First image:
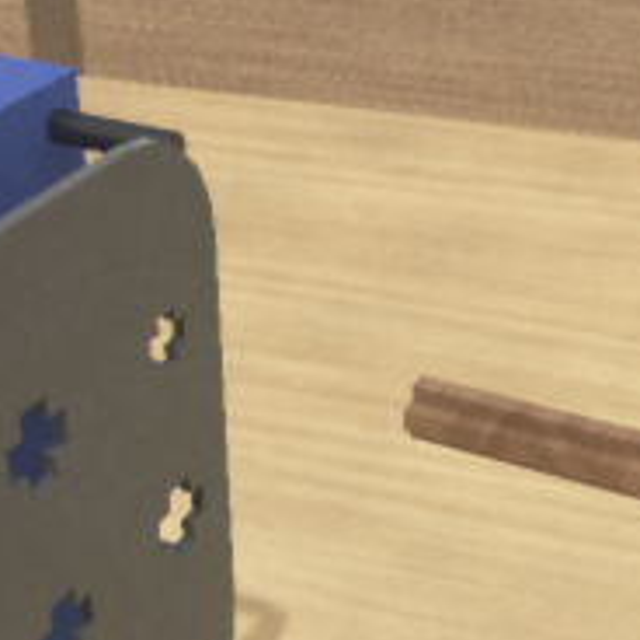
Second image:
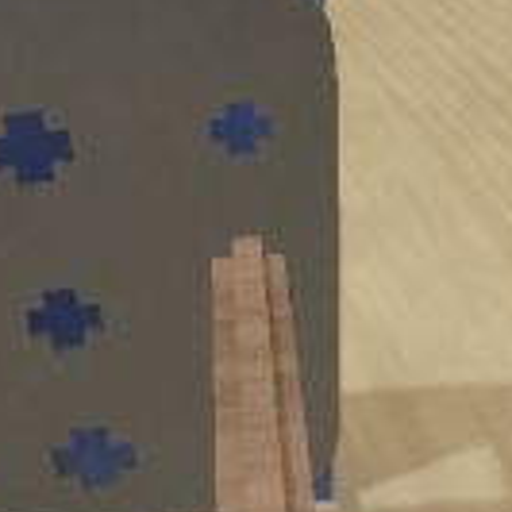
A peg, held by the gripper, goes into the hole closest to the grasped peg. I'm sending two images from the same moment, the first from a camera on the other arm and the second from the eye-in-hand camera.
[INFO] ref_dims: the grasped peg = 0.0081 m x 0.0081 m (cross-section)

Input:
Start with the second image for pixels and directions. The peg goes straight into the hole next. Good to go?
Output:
Yes. It's lined up and straight, so push it straight in.

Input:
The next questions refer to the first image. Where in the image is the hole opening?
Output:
(168, 341)

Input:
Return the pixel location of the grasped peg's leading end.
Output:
(415, 406)

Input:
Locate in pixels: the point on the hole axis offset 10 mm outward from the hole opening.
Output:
(226, 356)

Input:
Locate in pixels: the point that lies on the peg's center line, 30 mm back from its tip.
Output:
(630, 462)

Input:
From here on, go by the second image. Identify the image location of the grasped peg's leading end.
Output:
(248, 267)

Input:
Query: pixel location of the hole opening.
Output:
(240, 131)

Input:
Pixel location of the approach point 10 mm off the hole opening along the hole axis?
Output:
(242, 158)

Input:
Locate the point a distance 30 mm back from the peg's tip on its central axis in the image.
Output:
(260, 439)

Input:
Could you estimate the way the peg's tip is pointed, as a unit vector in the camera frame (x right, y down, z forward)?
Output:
[-0.04, -0.71, 0.71]

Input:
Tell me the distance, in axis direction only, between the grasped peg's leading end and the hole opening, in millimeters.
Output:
40 mm

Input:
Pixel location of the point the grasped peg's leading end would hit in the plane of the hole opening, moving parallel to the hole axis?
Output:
(239, 130)

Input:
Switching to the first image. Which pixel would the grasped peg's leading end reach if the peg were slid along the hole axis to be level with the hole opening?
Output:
(167, 340)
